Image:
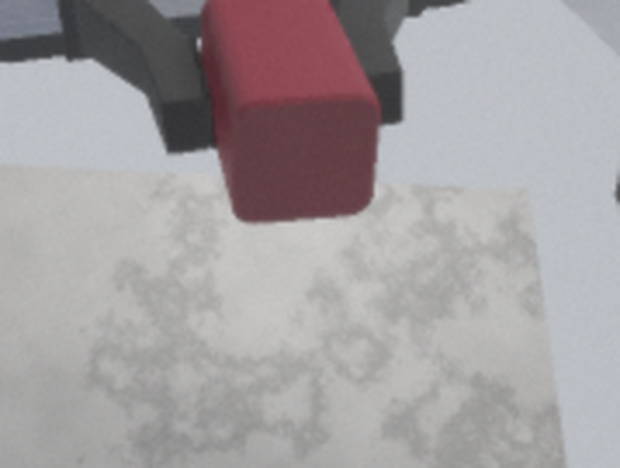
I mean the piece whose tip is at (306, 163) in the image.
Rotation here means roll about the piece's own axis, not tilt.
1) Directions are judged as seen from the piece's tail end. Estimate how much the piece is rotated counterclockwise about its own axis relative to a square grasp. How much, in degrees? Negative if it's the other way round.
+4
